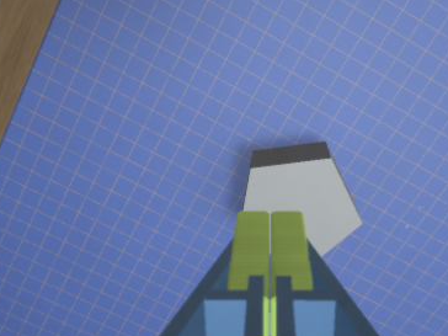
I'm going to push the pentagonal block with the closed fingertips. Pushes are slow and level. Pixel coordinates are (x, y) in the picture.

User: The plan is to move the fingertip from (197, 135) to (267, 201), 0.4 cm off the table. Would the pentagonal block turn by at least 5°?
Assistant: Yes.
